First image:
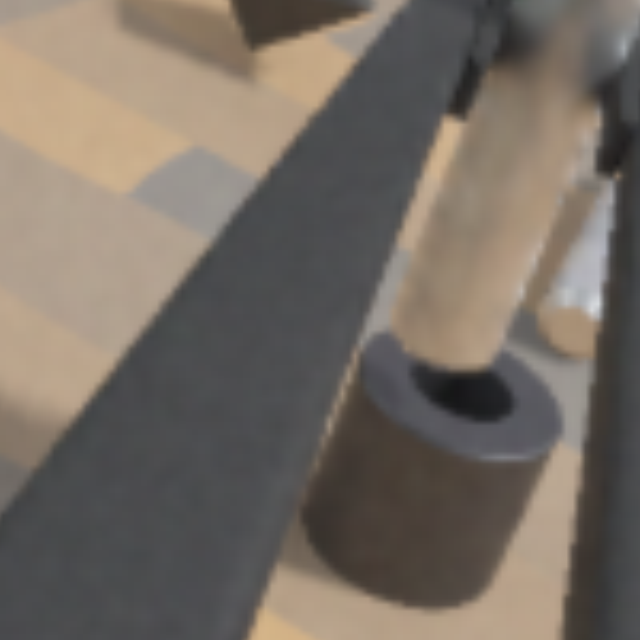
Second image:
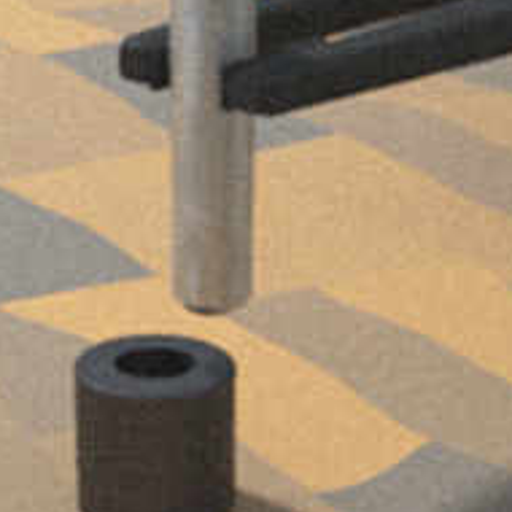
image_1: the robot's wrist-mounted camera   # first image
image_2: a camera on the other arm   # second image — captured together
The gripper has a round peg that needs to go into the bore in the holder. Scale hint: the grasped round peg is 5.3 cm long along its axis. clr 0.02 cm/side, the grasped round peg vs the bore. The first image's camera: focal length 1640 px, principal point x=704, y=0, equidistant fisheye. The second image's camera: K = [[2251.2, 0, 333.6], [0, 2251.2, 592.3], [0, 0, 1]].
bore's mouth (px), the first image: x=463, y=387
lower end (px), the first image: x=437, y=348
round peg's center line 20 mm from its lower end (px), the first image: x=519, y=148
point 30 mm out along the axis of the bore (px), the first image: x=584, y=99
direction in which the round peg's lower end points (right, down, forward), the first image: [-0.39, 0.88, 0.28]
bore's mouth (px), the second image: x=155, y=362
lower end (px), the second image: x=212, y=306
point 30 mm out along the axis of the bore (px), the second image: x=152, y=116
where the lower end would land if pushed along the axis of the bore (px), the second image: x=212, y=357
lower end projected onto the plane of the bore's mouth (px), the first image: x=413, y=407

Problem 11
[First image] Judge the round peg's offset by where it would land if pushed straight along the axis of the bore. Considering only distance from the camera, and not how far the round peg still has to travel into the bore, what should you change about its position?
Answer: Move it farther from the camera

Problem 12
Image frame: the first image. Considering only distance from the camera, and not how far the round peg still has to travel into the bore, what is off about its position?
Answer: It is too close to the camera
